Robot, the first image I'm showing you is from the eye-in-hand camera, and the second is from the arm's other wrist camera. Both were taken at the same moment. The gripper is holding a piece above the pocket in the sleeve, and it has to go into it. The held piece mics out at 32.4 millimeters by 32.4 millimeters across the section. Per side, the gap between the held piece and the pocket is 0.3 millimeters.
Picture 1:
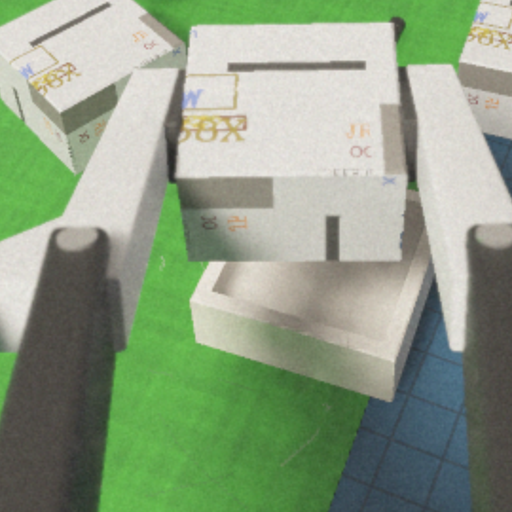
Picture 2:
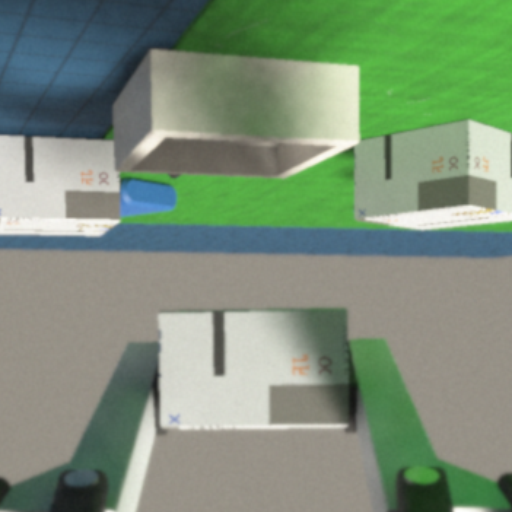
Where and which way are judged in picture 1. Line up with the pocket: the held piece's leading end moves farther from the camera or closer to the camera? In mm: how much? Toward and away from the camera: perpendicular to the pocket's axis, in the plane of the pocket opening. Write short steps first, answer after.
Picture 1: leading end at [294, 183], pocket at [324, 247]
Picture 2: leading end at [254, 311], pocket at [228, 158]
Let g be the gap along the axis, d the offset away from picture 1's camera, and s the offset to the right in picture 1
s ≈ -5.1 mm
In picture 1 it looks 10.4 mm out along the axis: 0.61 g + 0.79 d + 0.02 s = 10.4
In picture 2 it looks 28.0 mm out along the axis: 0.98 g + 0.19 d + 0.01 s = 28.0
Solving: g = 30.6 mm, d = -10.4 mm
So: 10.4 mm farther
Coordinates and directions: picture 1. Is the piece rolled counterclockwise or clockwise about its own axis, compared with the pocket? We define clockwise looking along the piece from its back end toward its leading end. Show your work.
Across its leading end, its midline runs from [198, 184] to [391, 182]
Matched to the pocket, that would run from [205, 160] to [387, 207]
So it's rolled about 20° counterclockwise
So: Counterclockwise
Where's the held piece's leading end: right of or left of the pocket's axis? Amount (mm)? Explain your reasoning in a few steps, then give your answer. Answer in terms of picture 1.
Leading end at [294, 183], pocket at [324, 247]
Gap along the axis ≈ 30.6 mm
Pushed straight in, it lands at [297, 293]
Its miss has a component of 27.6 px left
Scale that way ≈ 5.37 px/mm
Offset = 27.6 / 5.37 = 5.1 mm
So: 5.1 mm left
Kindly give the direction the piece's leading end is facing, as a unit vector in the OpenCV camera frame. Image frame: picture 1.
[0.04, 0.70, 0.71]
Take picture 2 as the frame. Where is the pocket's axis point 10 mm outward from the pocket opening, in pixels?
[228, 209]
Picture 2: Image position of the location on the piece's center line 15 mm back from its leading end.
[255, 390]
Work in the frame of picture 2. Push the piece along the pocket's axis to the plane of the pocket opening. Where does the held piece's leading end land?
[252, 147]
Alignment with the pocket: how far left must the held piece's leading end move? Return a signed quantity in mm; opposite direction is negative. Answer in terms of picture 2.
+4.7
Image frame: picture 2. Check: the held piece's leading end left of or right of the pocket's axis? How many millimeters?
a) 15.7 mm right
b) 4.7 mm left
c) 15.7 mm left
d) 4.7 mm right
d
